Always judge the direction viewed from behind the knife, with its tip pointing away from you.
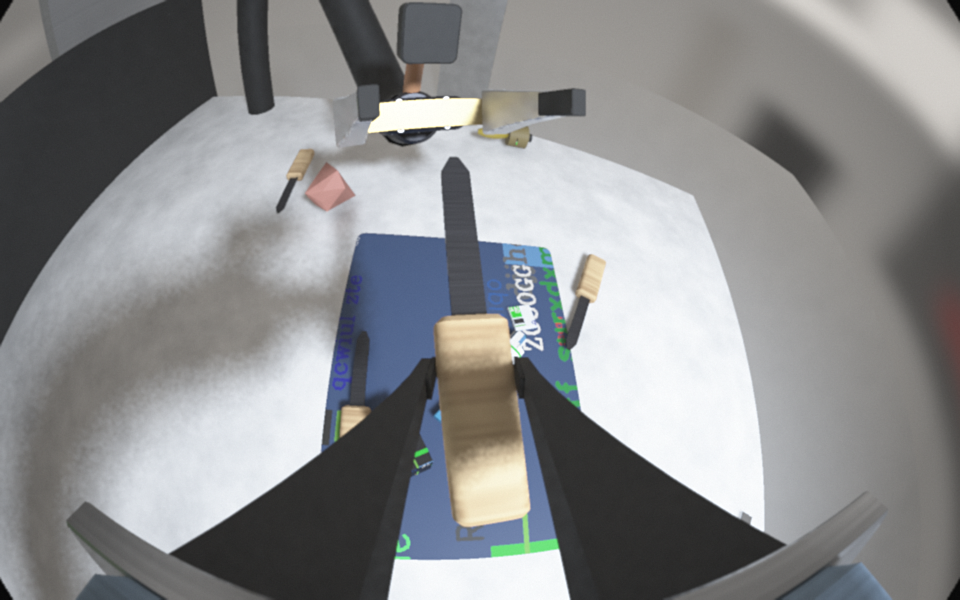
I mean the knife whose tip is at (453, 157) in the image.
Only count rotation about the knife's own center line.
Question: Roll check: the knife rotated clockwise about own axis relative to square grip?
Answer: yes

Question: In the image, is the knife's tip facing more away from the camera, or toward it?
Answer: away

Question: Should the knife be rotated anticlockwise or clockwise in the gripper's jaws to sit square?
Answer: anticlockwise
